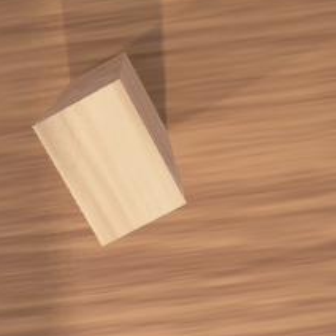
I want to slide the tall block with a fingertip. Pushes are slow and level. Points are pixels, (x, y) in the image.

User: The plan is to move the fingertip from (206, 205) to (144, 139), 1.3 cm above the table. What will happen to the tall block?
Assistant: It slides along with almost no turn.
